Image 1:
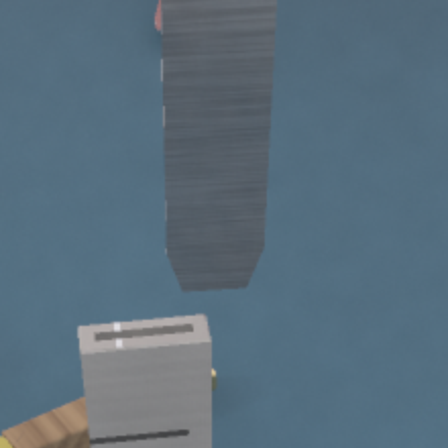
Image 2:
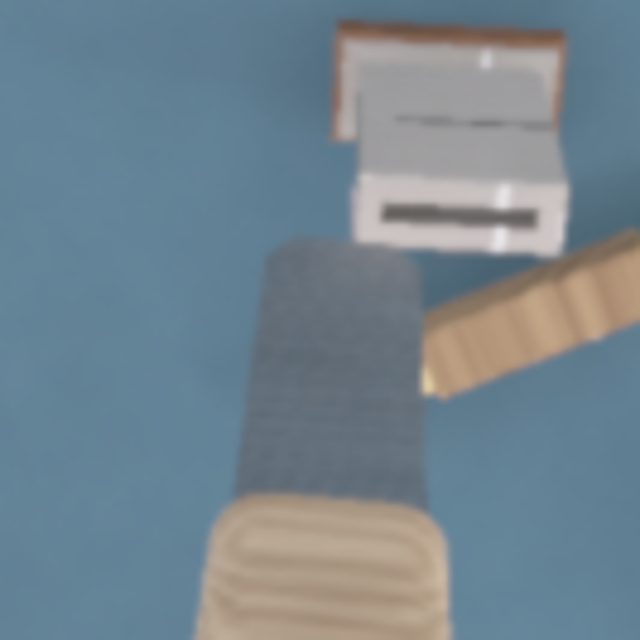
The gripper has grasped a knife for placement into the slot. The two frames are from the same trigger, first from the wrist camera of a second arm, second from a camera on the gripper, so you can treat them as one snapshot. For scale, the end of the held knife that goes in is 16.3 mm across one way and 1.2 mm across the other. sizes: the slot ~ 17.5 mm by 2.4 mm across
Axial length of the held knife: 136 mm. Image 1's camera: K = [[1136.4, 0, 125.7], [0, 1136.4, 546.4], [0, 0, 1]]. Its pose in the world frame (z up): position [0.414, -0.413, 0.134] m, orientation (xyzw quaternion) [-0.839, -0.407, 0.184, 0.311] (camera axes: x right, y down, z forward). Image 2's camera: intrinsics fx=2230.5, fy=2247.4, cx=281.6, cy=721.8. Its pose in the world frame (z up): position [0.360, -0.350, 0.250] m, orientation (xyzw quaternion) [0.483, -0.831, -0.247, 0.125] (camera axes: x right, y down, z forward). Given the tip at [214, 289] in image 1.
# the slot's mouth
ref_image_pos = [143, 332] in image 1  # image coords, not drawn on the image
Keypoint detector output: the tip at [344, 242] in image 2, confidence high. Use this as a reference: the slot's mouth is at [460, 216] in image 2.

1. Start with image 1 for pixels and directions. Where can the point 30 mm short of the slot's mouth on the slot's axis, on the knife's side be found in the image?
[135, 177]
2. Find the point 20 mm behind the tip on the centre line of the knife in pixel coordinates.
[215, 183]
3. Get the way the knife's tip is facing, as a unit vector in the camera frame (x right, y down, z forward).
[0.04, 0.67, 0.74]
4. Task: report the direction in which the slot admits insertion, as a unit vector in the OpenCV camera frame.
[0.06, 0.67, 0.74]
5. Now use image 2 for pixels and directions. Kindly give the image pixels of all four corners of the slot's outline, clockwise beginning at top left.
[381, 202], [540, 209], [538, 230], [380, 222]
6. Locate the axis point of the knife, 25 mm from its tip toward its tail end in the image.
[339, 332]
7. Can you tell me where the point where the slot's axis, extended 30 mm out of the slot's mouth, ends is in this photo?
[471, 320]
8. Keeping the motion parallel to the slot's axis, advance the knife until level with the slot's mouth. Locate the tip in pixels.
[344, 220]
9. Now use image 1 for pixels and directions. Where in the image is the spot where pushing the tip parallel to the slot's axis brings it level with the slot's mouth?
[214, 321]
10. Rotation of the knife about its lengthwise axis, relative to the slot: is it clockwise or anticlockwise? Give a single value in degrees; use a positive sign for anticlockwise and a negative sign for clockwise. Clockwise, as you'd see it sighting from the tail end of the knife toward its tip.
-2.0
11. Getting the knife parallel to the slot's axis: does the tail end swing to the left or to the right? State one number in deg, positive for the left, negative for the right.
0.7
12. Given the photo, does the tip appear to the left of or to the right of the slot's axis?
Right
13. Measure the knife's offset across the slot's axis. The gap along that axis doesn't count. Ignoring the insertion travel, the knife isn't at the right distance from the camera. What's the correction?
Bring it closer to the camera.
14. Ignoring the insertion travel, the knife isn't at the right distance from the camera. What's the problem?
It's too far from the camera.
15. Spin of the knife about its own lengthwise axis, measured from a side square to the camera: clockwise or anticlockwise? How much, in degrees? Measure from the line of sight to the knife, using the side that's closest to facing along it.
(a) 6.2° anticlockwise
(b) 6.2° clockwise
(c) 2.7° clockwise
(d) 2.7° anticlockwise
a
